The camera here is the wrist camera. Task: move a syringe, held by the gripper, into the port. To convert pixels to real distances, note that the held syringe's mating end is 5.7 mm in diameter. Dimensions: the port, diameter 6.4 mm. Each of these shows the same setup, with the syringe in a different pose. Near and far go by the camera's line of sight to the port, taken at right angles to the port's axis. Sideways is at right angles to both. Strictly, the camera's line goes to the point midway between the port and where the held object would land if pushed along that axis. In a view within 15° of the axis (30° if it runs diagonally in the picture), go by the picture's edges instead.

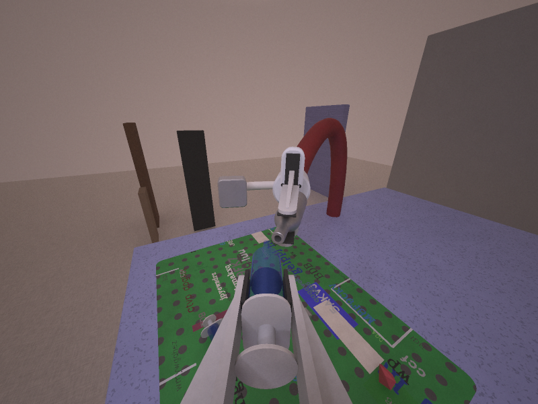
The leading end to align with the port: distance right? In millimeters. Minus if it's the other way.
6.6
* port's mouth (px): (277, 238)
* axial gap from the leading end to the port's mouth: 11.8 mm

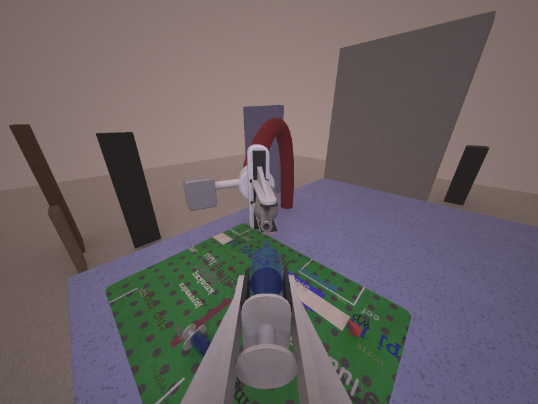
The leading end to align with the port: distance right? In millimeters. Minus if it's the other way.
0.0
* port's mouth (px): (266, 226)
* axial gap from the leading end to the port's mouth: 27.4 mm

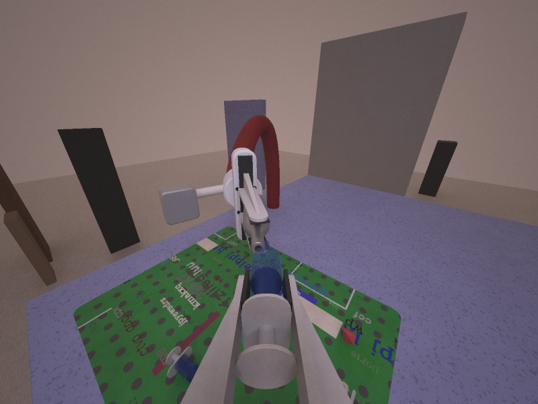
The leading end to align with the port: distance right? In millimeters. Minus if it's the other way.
-7.1
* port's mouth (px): (258, 248)
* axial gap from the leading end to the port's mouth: 2.1 mm

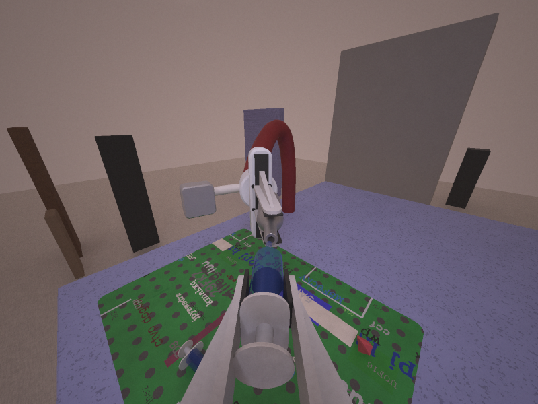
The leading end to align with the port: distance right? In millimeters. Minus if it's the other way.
1.5
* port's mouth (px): (271, 239)
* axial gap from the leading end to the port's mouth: 5.7 mm

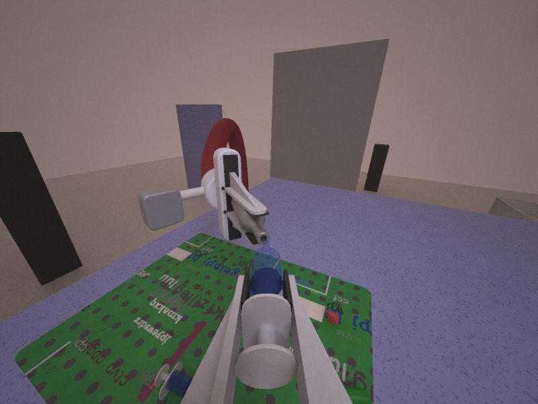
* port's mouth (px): (263, 238)
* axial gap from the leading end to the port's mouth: 11.8 mm

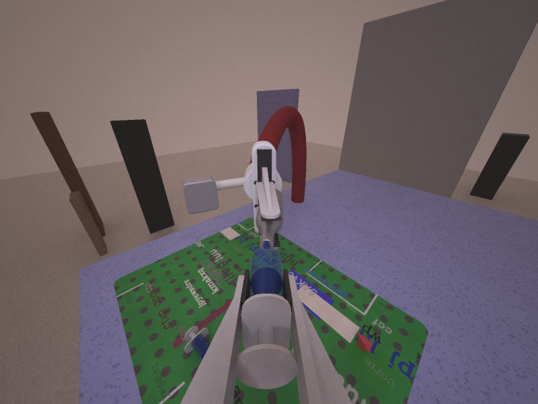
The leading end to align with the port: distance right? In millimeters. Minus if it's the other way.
0.4
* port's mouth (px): (266, 245)
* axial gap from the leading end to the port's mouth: 0.4 mm

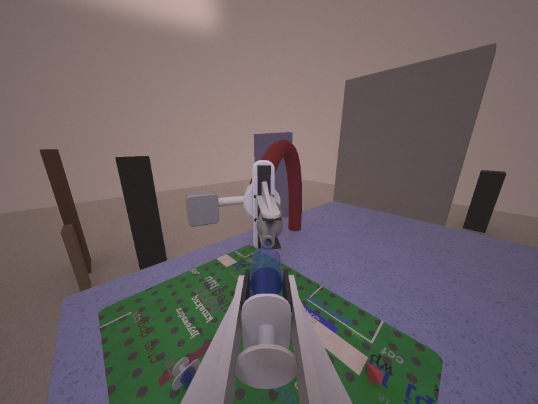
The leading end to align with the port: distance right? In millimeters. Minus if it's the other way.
1.4
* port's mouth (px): (268, 242)
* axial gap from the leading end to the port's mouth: 6.1 mm

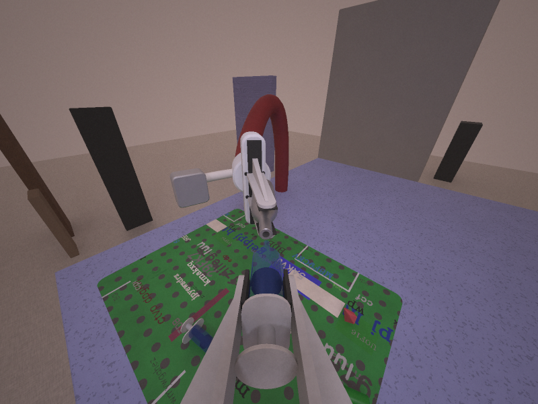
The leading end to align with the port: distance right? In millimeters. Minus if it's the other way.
0.0
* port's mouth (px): (265, 234)
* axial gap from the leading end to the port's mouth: 11.0 mm
